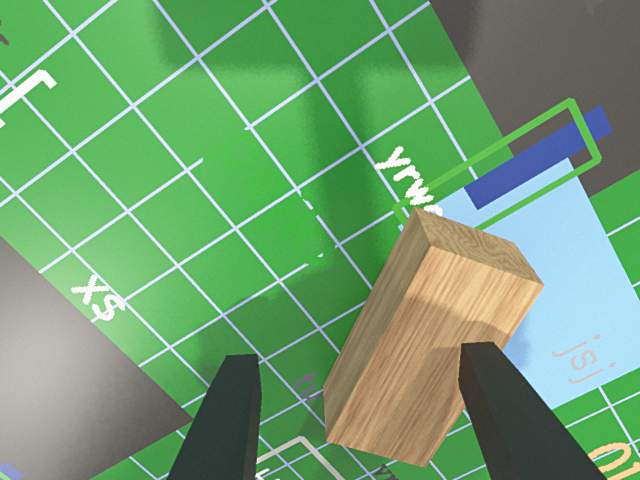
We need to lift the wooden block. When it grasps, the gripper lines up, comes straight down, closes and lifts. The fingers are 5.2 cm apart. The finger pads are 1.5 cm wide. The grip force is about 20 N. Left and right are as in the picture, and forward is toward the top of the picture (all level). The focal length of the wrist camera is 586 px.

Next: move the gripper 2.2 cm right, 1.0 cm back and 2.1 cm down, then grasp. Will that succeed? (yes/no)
yes

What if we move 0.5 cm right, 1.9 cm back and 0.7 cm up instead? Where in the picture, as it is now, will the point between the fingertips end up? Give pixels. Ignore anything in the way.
[378, 441]

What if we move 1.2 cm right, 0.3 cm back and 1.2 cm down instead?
[397, 346]

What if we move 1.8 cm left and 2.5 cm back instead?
[292, 440]

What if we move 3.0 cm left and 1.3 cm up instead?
[239, 404]

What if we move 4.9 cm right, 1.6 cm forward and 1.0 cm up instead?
[576, 335]

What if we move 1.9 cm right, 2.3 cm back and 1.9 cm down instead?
[413, 385]
